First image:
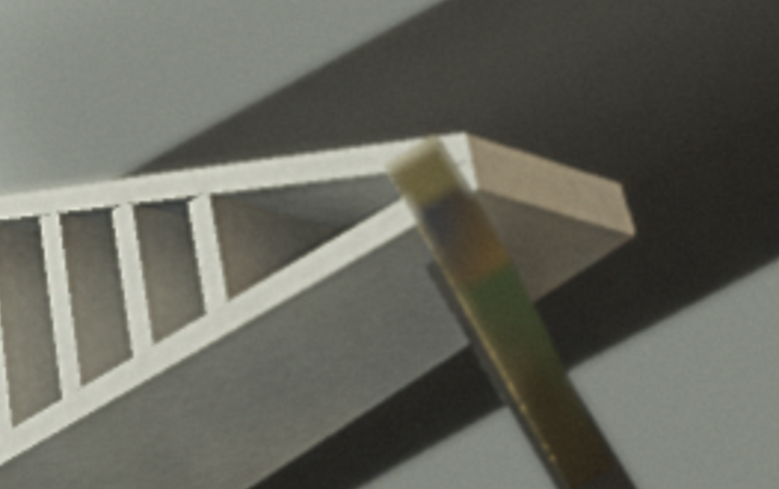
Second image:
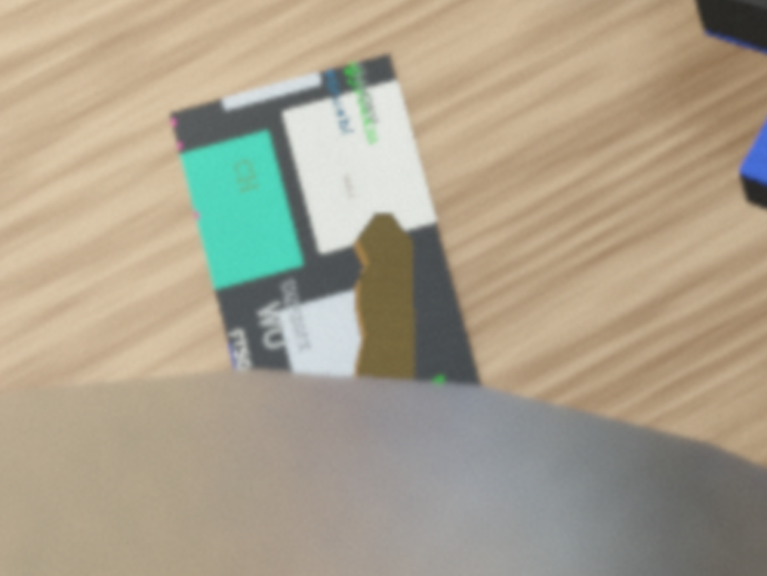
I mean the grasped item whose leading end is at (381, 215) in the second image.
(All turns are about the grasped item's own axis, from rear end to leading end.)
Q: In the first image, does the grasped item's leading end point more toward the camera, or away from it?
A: toward
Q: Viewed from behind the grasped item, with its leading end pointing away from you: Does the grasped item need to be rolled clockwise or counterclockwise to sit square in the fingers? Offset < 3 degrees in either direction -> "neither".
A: counterclockwise
